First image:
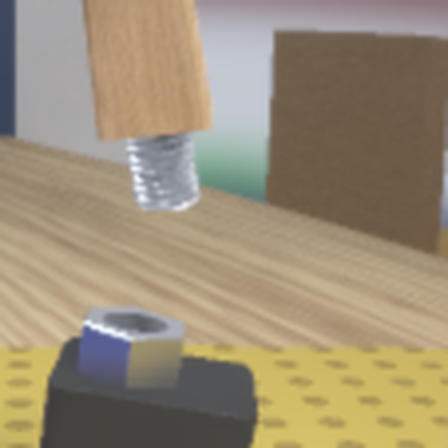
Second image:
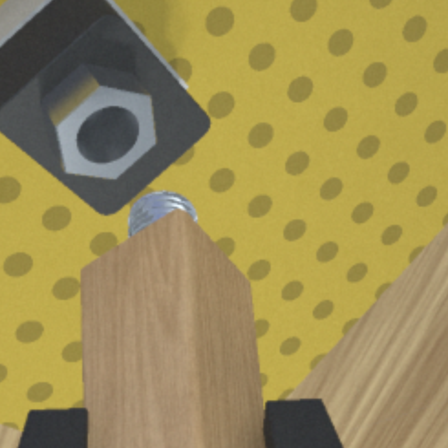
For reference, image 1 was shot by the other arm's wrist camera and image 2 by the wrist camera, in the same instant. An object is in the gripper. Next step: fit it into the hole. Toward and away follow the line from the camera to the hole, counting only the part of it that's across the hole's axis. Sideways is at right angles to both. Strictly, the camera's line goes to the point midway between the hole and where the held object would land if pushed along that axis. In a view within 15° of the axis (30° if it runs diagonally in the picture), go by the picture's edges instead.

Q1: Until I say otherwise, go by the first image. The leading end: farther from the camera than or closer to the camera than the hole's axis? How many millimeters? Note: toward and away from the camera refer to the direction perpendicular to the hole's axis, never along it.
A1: Closer, 0.8 mm

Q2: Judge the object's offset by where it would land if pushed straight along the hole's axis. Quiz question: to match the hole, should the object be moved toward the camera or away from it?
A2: Away from it

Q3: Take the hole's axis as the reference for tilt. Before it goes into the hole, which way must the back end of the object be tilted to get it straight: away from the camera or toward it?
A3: The back end must be tilted 15° away from the camera.

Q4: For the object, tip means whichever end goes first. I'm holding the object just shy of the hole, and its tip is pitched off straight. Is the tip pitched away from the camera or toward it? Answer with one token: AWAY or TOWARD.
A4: AWAY

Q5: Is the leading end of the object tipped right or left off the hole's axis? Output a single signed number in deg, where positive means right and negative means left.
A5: 15

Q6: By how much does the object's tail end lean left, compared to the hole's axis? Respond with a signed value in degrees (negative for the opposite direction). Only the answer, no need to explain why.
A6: 15
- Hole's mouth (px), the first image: (135, 322)
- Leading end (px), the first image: (168, 201)
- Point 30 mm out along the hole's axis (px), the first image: (153, 207)
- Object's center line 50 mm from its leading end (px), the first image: (139, 3)
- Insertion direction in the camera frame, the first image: [-0.13, 0.91, 0.40]
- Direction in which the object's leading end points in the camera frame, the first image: [0.15, 0.79, 0.59]
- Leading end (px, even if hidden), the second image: (162, 217)
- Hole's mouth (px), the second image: (108, 135)
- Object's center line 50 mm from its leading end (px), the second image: (173, 383)
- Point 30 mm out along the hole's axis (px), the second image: (153, 202)
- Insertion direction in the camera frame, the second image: [-0.42, -0.52, 0.74]
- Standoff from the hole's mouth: 32.1 mm
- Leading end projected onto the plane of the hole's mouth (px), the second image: (113, 144)
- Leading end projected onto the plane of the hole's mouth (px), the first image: (148, 325)

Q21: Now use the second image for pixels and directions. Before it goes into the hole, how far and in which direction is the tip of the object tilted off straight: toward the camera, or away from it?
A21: 13° away from the camera

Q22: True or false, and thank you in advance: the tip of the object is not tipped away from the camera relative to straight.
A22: False
